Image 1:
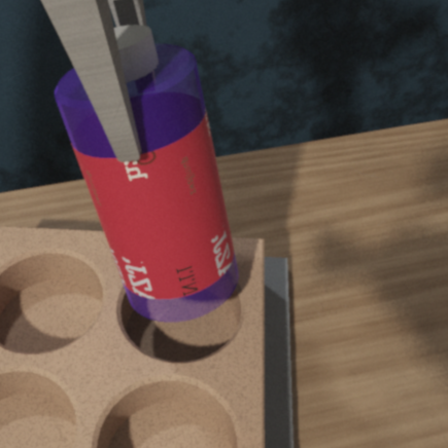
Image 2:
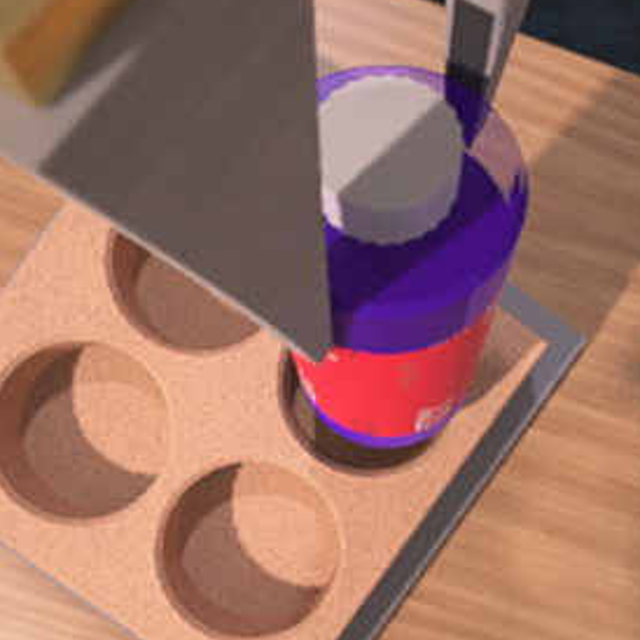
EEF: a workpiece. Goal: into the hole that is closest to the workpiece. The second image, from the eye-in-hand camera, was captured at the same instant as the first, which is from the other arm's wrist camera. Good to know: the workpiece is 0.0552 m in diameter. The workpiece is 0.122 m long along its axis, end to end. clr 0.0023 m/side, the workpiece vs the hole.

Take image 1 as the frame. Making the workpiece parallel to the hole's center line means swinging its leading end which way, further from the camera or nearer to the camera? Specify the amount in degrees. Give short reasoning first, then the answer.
If it were straight, the workpiece would be seen about 35° from end-on
It's seen about 50° from end-on
Its rear end leans 50 - 35 = 15° further from the camera, so its leading end points nearer to the camera
Answer: 15° further

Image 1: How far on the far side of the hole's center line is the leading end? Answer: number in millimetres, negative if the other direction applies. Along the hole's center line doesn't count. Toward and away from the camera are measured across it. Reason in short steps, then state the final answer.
Leading end at [183, 284], hole at [180, 305]
Gap along the axis ≈ 7.7 mm
Pushed straight in, it lands at [183, 293]
Its miss has a component of 11.9 px further from the camera
Scale that way ≈ 1.68 px/mm
Offset = 11.9 / 1.68 = 7.1 mm
Answer: 7.1

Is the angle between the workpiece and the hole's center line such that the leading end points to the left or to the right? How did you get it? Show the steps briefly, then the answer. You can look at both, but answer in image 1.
Leading end at [183, 284]
50 mm back along its center line: [159, 200]
If it were straight, that would be at [180, 217]
The difference has a component of 20.2 px to the left
At about 2.32 px/mm, that's 20.2 / 2.32 = 8.7 mm
Its rear end leans asin(8.7 / 50) = 10° that way, so its leading end points to the right
Answer: right

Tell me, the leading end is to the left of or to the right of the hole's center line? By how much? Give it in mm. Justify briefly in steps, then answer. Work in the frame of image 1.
Leading end at [183, 284], hole at [180, 305]
Gap along the axis ≈ 7.7 mm
Pushed straight in, it lands at [183, 293]
Its miss has a component of 3.6 px to the right
Scale that way ≈ 2.01 px/mm
Offset = 3.6 / 2.01 = 1.8 mm
Answer: 1.8 mm right
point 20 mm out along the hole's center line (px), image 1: [179, 282]
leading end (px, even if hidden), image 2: [387, 366]
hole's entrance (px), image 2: [371, 382]
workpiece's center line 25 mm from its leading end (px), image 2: [387, 338]
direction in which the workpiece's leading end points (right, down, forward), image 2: [0.00, 0.28, 0.96]
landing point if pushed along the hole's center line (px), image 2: [386, 366]
